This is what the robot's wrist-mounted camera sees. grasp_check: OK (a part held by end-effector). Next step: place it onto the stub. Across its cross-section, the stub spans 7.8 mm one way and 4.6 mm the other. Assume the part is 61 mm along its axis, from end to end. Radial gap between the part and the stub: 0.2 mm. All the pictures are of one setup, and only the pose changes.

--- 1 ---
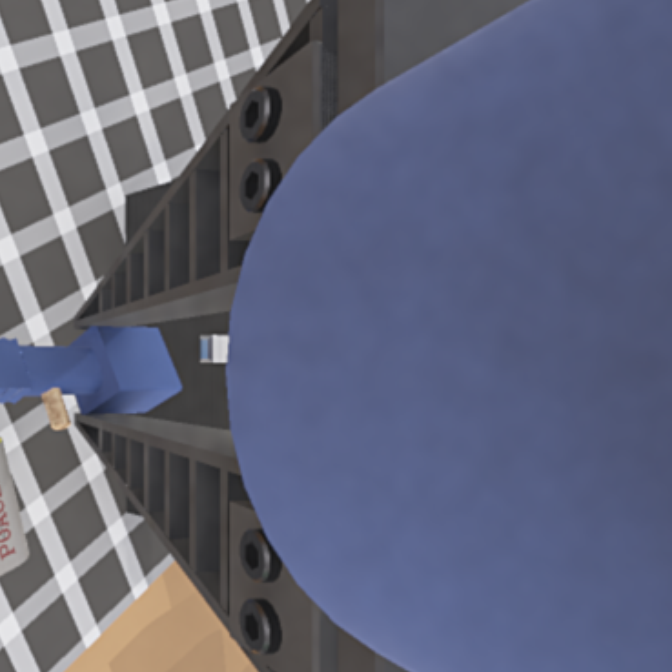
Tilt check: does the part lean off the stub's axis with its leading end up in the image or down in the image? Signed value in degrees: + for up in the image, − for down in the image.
0
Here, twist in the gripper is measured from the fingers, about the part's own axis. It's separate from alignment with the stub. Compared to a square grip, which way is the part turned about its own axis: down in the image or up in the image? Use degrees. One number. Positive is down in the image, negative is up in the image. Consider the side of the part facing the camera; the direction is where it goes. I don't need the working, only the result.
-28
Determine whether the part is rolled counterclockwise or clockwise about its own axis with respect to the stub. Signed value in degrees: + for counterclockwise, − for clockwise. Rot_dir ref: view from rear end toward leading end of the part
28
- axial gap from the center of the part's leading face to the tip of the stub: 22 mm

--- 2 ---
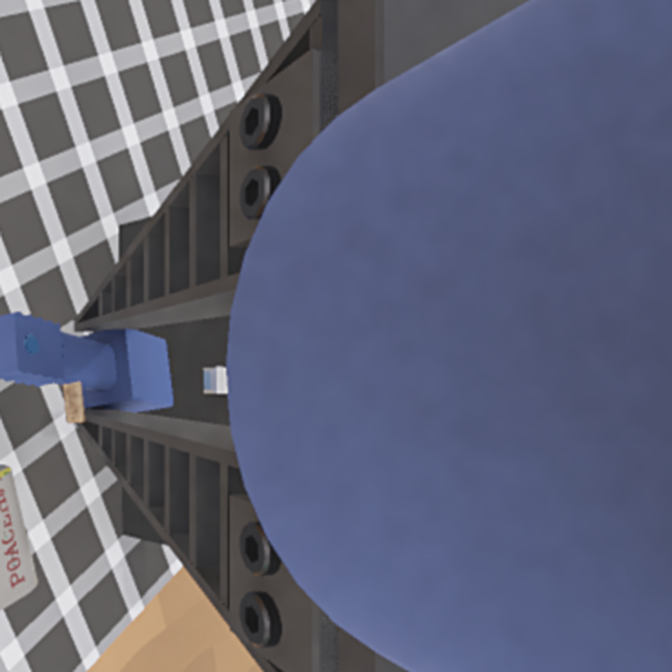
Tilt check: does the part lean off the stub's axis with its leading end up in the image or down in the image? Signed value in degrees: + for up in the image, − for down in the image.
-6
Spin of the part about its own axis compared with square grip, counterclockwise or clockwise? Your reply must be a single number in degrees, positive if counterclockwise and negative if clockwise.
11
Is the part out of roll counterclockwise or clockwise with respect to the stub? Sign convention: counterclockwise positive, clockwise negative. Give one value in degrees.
10
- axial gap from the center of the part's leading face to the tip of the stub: 27 mm

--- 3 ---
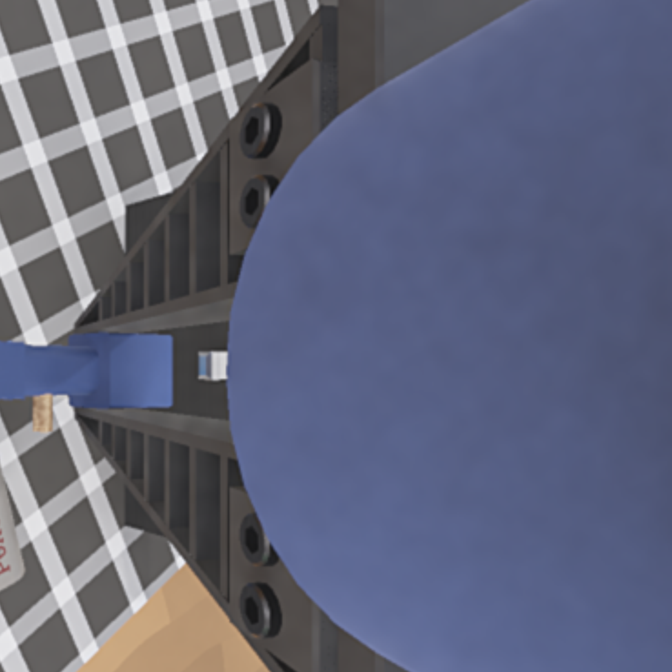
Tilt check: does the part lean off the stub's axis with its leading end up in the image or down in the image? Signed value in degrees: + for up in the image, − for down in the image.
0
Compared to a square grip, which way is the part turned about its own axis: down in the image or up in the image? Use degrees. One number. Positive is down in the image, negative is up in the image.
0
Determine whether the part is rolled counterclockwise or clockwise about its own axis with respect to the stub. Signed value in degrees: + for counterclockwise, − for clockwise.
0
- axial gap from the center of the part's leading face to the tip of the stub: 19 mm
